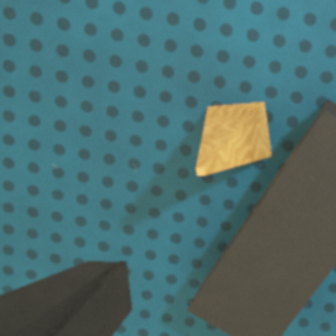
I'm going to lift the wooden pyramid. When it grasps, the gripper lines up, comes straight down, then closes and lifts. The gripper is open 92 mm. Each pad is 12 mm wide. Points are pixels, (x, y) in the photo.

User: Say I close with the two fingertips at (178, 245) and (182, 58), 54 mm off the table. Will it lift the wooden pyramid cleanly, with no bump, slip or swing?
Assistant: No
